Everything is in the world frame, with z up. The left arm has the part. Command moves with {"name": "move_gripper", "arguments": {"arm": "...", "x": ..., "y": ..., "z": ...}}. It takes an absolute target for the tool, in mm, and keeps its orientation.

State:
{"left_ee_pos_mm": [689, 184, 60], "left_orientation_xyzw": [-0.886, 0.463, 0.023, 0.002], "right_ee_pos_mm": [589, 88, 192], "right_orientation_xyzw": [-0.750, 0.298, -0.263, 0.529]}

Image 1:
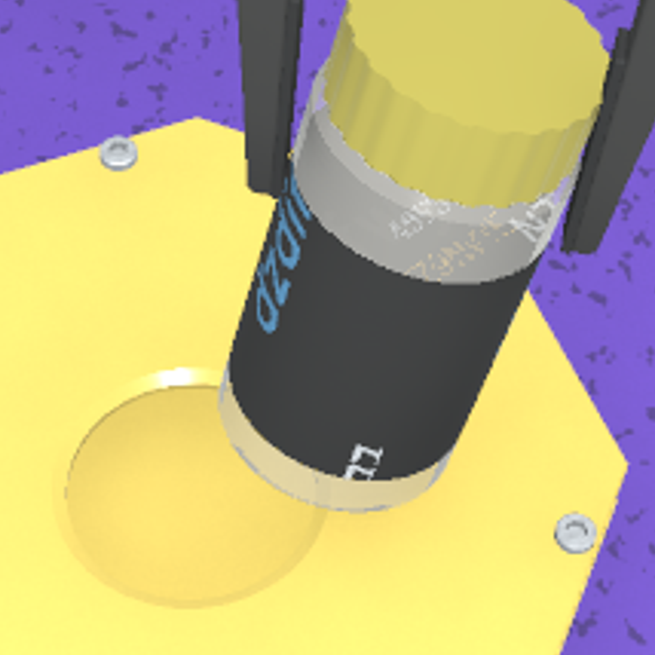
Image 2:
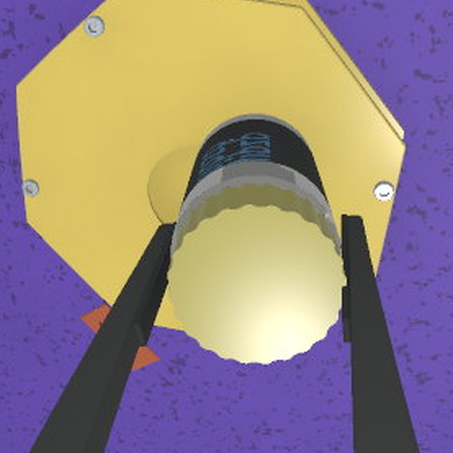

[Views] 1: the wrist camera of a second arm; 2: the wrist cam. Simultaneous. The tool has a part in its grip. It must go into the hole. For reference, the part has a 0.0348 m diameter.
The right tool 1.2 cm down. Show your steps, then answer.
Now at [589, 88, 192]
Move by [0, 0, -12]
x: 589 + 0 = 589
y: 88 + 0 = 88
z: 192 - 12 = 180
So: {"name": "move_gripper", "arguments": {"arm": "right", "x": 589, "y": 88, "z": 180}}

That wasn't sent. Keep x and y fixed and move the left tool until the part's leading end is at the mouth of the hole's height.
{"name": "move_gripper", "arguments": {"arm": "left", "x": 689, "y": 184, "z": 56}}
